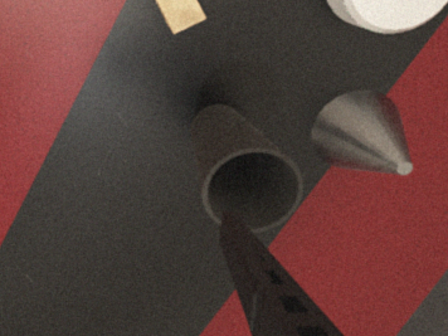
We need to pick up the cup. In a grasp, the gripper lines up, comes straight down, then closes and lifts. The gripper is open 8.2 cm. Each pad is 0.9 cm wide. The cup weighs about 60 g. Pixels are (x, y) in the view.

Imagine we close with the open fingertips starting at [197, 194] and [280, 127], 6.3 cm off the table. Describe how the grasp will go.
It's held firmly, and lifts cleanly.
